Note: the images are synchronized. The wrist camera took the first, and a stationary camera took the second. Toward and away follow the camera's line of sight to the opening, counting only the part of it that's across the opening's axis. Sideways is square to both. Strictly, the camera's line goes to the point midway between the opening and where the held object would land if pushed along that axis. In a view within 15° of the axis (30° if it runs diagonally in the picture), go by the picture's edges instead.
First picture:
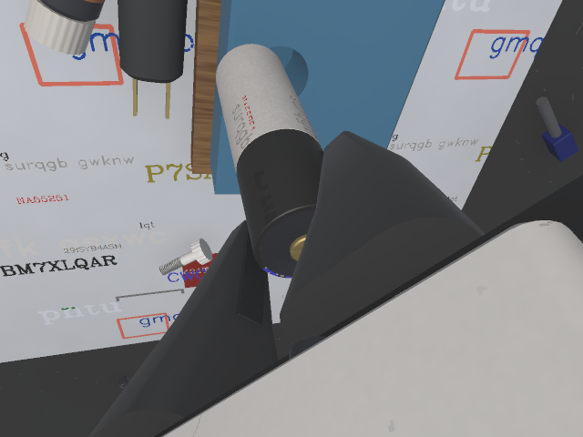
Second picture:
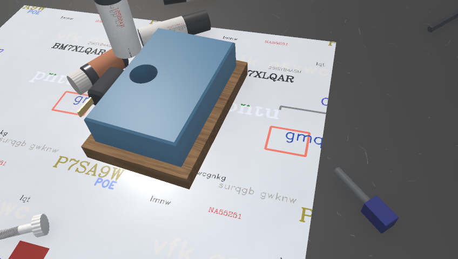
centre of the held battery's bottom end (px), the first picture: (250, 77)
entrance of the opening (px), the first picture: (278, 77)
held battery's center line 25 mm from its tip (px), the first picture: (265, 121)
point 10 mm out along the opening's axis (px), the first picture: (283, 90)
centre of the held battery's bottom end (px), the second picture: (127, 49)
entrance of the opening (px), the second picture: (143, 73)
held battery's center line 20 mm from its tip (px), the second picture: (120, 27)
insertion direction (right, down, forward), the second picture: [0.05, 0.63, 0.77]
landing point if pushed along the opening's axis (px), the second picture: (132, 65)
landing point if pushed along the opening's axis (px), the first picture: (243, 57)

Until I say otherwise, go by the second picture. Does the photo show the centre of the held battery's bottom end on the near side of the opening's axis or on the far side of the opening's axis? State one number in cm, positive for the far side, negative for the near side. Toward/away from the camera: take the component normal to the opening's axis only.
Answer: 1.31

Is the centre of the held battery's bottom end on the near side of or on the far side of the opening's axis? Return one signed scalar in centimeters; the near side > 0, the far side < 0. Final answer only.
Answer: -1.31

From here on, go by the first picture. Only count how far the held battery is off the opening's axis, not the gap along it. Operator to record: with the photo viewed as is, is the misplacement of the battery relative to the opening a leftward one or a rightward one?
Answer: Leftward

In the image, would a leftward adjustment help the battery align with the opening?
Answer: No
